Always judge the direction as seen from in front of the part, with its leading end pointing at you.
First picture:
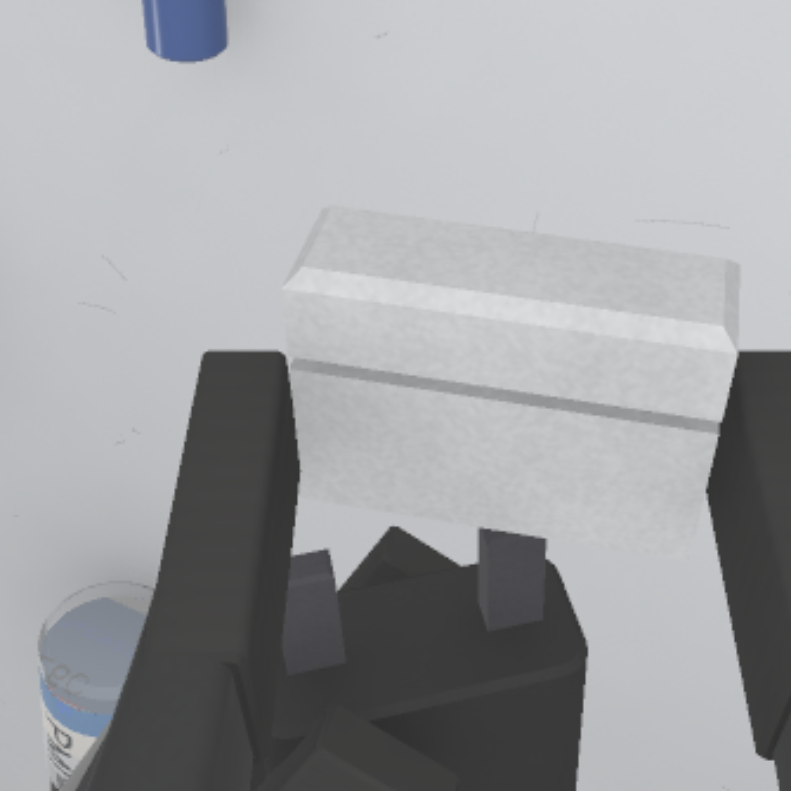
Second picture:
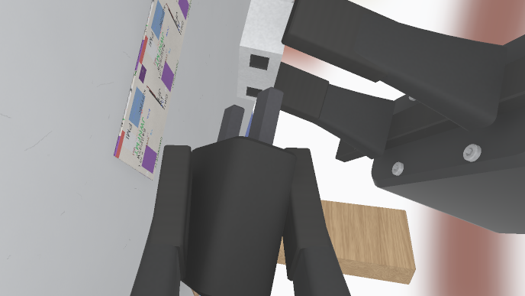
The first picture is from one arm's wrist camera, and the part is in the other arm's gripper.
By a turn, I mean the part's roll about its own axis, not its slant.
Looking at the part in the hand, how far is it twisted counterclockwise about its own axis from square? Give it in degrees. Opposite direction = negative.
22.4
